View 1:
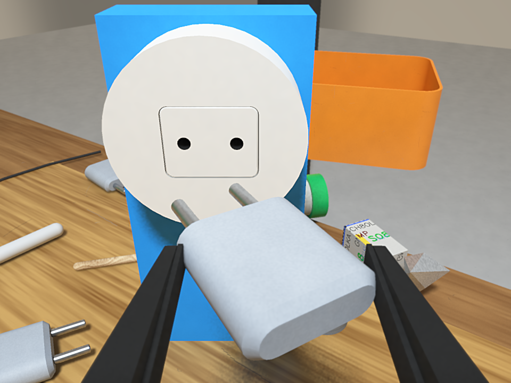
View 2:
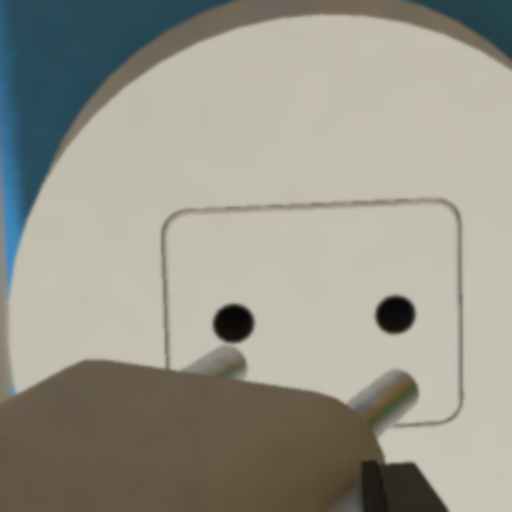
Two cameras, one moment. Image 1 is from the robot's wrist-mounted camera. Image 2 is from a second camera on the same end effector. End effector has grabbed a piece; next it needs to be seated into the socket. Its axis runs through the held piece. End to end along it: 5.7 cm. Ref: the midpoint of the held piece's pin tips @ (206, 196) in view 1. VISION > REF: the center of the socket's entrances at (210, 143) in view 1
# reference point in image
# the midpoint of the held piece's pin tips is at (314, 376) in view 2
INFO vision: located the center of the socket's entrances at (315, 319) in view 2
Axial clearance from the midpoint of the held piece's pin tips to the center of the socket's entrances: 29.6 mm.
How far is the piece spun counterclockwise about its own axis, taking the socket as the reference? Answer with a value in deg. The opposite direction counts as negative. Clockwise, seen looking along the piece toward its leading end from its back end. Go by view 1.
0

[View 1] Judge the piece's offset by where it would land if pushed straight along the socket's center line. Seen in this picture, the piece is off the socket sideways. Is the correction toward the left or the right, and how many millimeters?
Toward the left, 2.4 mm

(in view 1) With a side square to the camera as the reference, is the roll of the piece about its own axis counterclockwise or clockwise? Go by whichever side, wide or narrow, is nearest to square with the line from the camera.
Clockwise

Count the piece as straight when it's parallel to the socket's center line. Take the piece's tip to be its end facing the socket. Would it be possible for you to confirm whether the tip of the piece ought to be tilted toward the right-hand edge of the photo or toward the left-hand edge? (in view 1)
It ought to be tilted toward the right-hand edge.

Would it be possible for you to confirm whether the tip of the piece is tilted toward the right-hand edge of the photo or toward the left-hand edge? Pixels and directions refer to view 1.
It is tilted toward the left-hand edge.

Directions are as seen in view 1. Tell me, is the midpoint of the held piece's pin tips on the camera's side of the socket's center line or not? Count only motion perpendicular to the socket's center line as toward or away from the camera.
No

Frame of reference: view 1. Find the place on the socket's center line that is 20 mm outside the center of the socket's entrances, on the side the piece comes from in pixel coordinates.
(204, 169)

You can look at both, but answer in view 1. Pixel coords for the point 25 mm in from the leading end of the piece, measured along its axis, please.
(246, 239)

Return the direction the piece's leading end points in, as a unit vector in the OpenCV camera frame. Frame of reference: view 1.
[-0.50, -0.44, 0.74]

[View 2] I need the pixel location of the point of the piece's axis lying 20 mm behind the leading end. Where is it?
(209, 450)

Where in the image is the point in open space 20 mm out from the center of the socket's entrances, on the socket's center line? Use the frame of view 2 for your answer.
(324, 382)

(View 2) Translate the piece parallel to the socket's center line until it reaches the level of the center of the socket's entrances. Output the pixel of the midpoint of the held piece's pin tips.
(302, 283)

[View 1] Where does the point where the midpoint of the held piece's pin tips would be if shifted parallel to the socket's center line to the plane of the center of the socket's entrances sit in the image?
(214, 155)

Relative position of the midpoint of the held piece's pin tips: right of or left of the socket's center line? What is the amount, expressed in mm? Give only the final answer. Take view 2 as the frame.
0.9 mm left

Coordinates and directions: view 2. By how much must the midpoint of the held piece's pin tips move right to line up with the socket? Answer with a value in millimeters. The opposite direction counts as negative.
0.9
